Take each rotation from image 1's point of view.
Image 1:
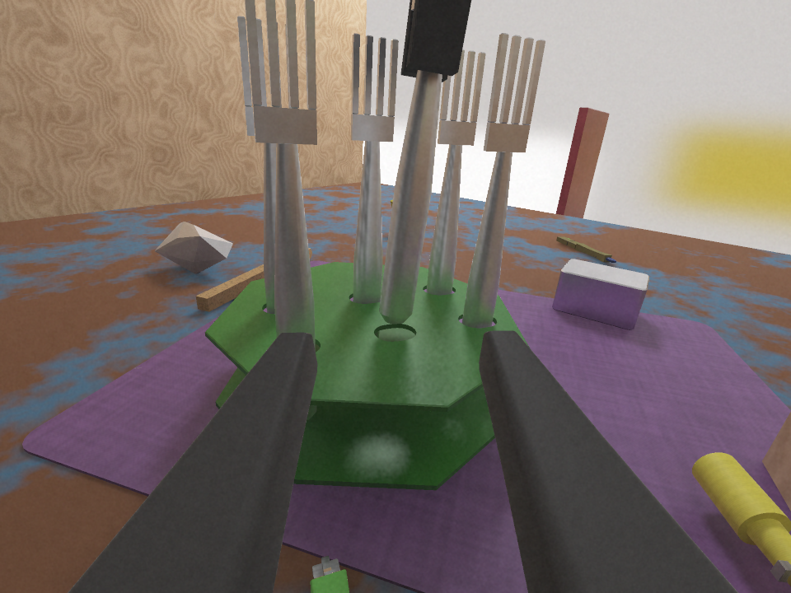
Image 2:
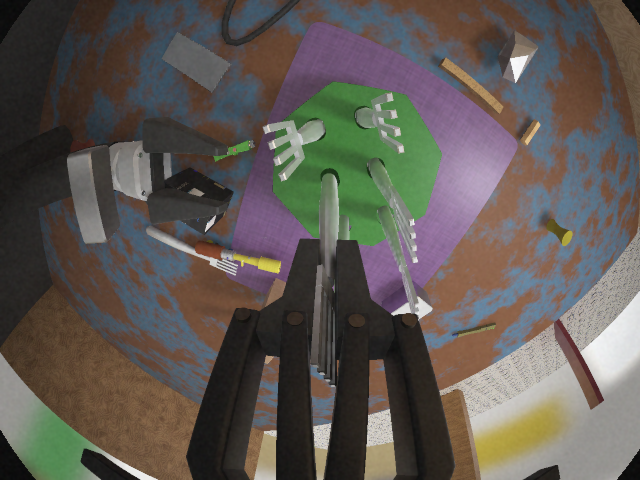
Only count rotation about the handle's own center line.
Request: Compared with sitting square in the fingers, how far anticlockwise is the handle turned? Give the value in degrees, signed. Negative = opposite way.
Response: 18

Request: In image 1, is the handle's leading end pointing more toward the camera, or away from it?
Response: away
